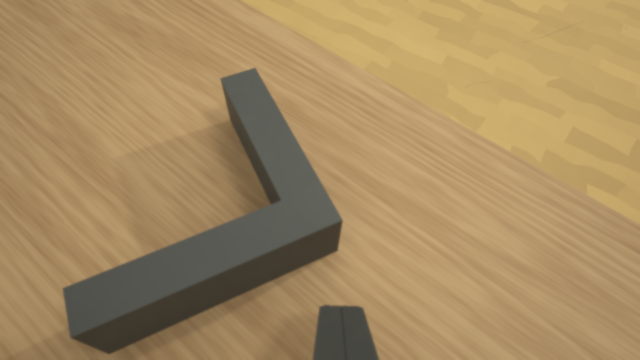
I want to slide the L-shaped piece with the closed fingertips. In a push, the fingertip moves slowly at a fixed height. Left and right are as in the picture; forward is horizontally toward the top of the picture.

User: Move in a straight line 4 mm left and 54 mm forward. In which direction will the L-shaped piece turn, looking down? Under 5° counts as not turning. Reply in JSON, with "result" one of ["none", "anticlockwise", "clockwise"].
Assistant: {"result": "anticlockwise"}

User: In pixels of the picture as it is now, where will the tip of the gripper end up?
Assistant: (326, 174)

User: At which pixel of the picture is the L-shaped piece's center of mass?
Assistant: (242, 210)

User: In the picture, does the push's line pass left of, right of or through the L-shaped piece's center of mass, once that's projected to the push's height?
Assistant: Right of it
